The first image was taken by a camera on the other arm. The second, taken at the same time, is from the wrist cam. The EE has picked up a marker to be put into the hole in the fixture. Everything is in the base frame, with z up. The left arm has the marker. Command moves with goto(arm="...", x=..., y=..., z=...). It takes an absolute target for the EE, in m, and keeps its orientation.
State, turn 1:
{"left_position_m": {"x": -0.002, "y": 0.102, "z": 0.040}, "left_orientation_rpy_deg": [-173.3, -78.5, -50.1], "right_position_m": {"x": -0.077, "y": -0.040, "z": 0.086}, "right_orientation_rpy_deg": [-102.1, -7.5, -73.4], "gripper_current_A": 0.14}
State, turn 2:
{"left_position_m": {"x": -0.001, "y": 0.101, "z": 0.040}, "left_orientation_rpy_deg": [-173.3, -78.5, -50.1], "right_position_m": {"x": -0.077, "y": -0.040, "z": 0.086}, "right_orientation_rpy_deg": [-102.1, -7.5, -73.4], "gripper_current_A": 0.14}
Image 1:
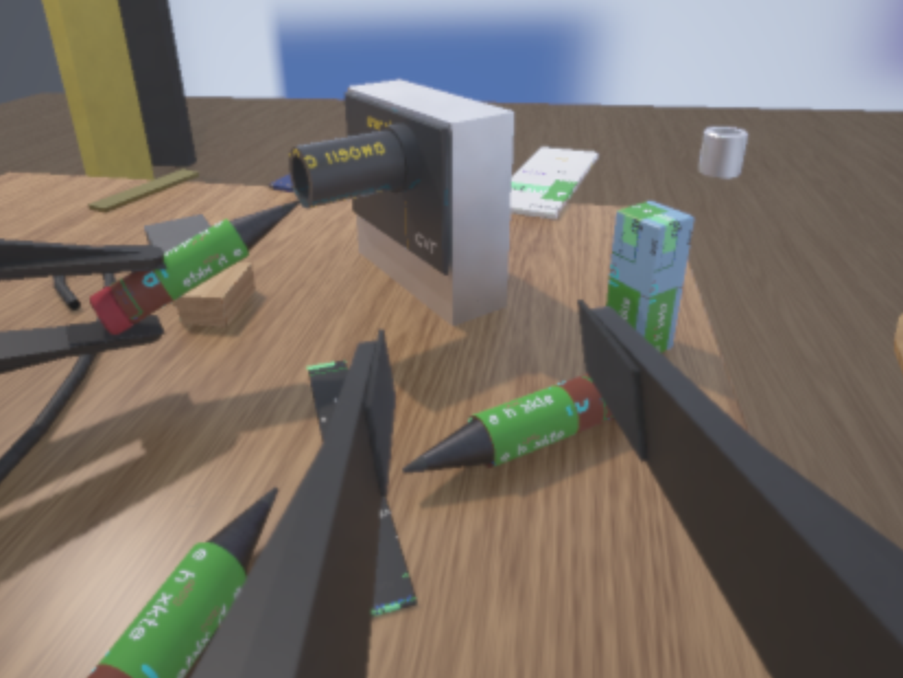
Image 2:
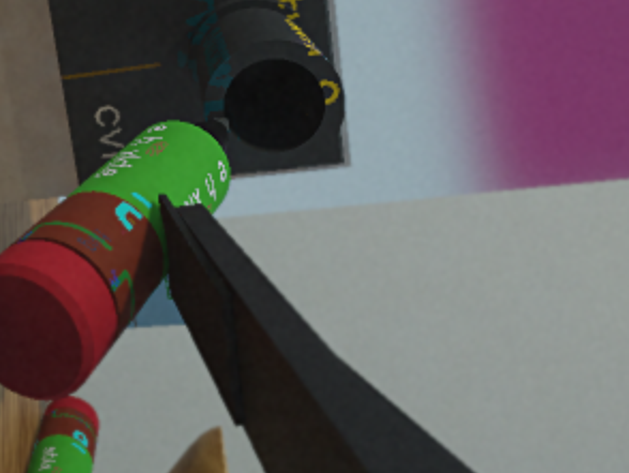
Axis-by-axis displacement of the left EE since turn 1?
{"x": 0.001, "y": -0.001, "z": 0.000}
